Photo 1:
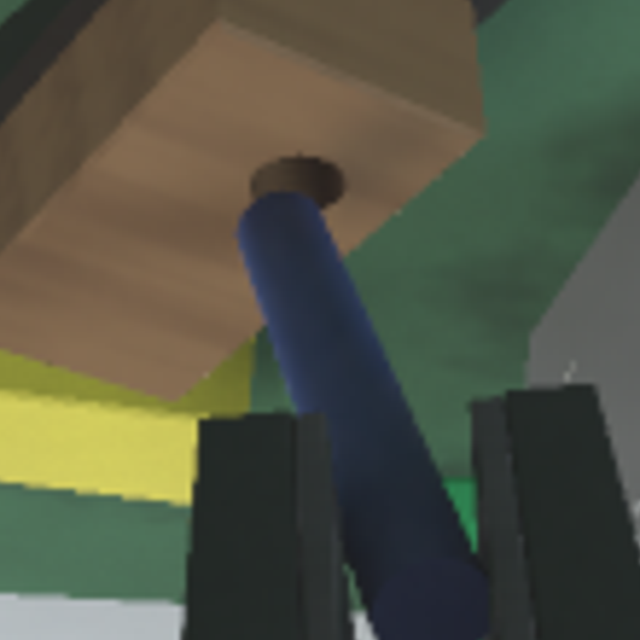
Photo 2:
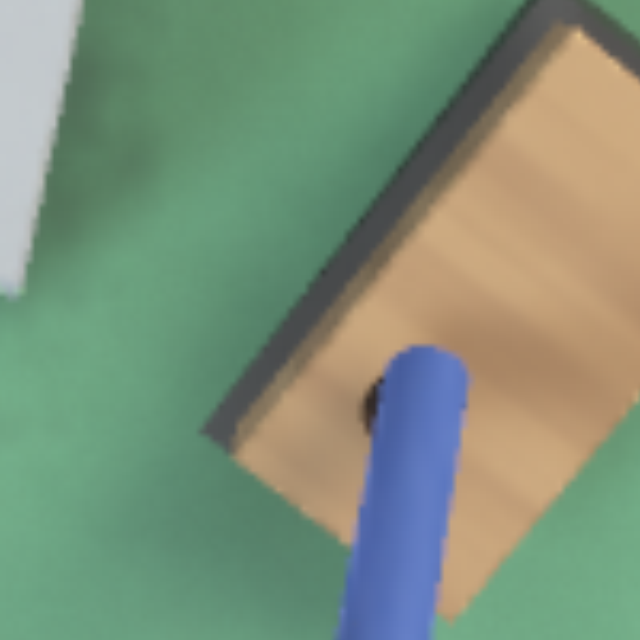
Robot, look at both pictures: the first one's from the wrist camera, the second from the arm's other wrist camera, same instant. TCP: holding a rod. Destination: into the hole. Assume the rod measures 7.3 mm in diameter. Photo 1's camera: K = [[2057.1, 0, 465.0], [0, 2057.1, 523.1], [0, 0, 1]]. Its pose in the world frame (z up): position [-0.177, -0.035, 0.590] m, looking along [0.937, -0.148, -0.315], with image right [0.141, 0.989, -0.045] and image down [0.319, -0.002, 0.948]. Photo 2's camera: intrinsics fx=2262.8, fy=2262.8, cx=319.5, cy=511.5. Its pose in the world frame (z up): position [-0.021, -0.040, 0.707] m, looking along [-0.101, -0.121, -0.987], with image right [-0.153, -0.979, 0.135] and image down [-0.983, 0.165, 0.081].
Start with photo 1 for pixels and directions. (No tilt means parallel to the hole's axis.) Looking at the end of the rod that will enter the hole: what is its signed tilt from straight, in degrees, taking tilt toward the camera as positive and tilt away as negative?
-32.7°

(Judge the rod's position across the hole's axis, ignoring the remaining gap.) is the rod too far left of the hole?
yes

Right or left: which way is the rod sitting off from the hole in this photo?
left

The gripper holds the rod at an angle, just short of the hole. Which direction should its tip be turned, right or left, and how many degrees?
Right, 7.4 degrees

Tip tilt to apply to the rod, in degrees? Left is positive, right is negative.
-7.4°

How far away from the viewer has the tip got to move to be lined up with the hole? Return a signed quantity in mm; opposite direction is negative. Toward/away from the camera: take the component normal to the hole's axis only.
-3

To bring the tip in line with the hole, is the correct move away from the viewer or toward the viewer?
Toward
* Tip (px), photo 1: (281, 233)
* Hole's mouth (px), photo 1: (297, 185)
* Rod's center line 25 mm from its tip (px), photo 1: (332, 361)
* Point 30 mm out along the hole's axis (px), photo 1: (315, 517)
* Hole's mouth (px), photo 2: (406, 411)
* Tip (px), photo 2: (427, 377)
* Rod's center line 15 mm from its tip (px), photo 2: (406, 502)
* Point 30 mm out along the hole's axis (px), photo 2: (426, 490)
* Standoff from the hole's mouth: 2 mm
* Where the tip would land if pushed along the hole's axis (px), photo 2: (425, 373)
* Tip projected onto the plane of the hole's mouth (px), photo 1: (280, 212)

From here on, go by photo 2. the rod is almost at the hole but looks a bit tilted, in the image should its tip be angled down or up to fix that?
its tip should be angled down.

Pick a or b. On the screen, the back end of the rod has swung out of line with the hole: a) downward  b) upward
a

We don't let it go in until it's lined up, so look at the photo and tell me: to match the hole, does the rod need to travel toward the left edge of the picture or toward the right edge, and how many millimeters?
Toward the left edge, 2 mm

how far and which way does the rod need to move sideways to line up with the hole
2 mm left

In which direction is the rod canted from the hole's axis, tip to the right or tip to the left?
Right
